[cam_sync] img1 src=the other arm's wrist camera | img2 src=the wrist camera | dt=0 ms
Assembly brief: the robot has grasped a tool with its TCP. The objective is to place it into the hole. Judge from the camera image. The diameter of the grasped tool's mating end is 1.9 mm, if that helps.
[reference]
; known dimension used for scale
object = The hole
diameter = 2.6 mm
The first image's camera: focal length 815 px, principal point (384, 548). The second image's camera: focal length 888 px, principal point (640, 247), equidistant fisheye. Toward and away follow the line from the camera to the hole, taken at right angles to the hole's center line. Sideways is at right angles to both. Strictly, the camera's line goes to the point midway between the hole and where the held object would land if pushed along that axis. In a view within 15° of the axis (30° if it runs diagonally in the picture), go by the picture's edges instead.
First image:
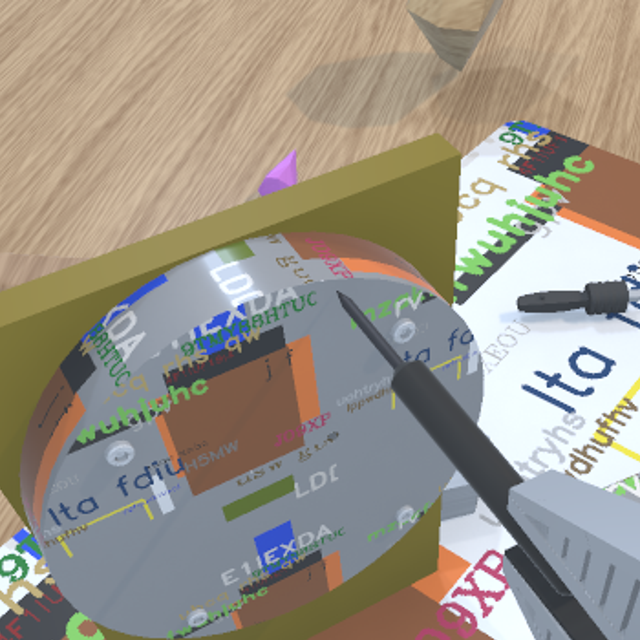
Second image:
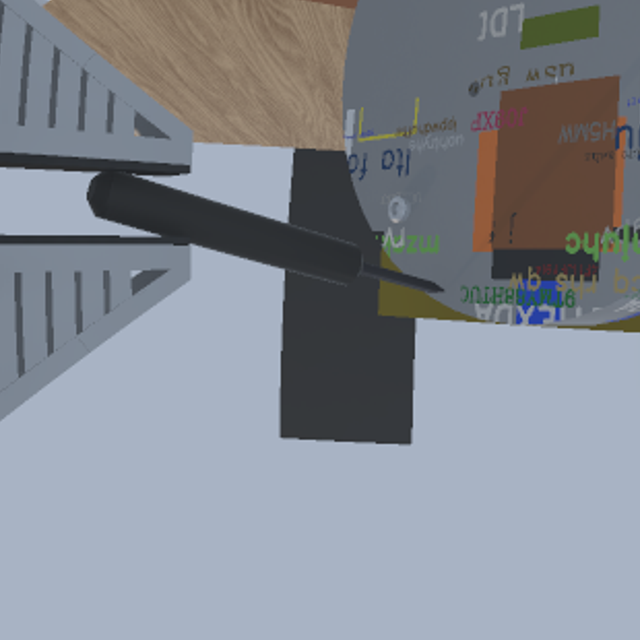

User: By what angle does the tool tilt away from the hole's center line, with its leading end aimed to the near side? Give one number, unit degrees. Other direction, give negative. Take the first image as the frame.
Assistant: 9.9
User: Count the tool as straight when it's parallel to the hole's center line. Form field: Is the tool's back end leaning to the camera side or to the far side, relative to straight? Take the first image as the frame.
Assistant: The back end leans 9.9° to the far side.
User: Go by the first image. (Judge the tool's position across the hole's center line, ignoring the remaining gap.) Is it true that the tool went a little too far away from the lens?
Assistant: No
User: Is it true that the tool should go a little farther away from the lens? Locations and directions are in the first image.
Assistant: Yes
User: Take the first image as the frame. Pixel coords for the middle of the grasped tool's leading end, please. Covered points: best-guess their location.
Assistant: (337, 291)
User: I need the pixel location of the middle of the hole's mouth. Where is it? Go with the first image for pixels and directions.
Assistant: (332, 436)
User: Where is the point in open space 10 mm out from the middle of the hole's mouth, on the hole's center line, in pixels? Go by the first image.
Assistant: (358, 472)
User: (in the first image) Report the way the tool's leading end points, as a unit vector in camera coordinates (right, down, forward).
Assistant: [-0.57, -0.76, 0.32]
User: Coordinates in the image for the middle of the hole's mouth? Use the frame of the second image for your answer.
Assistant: (474, 89)
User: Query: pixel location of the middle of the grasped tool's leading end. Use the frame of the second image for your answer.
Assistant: (444, 291)
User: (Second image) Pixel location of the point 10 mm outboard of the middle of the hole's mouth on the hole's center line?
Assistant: (430, 75)
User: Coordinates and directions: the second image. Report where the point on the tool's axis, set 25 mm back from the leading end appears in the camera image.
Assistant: (317, 255)
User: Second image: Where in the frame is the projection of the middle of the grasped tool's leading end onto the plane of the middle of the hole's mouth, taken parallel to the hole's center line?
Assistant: (445, 291)
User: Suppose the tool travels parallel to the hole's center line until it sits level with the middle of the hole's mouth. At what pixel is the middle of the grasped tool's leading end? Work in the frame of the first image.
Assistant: (336, 290)
